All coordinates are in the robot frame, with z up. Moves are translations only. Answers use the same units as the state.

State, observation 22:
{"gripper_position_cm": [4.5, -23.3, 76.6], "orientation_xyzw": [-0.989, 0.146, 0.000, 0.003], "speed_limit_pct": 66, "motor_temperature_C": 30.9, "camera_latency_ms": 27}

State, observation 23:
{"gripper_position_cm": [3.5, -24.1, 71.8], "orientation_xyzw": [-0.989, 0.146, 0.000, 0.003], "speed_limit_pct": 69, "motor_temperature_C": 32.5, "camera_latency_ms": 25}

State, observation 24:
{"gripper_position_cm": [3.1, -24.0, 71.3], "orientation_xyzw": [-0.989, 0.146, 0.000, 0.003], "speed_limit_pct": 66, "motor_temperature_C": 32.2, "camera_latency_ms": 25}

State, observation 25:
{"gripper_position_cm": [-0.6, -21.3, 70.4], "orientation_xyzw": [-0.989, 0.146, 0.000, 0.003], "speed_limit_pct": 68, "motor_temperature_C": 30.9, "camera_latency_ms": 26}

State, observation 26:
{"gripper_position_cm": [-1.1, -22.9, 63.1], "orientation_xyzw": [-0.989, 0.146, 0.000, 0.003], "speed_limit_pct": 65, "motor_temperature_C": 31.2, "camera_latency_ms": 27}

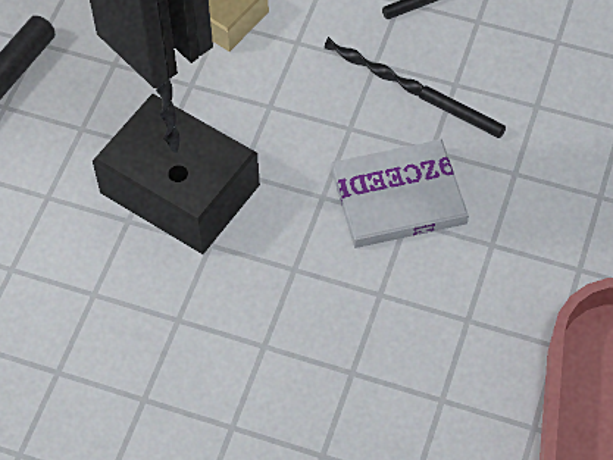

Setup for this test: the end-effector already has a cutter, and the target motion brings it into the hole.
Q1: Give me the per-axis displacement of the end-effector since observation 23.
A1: [-4.6, 1.2, -8.7]

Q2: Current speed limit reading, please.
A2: 65%

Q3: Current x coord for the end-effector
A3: -1.1

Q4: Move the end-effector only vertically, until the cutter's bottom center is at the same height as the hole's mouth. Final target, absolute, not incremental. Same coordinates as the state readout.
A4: [-1.1, -22.9, 62.0]
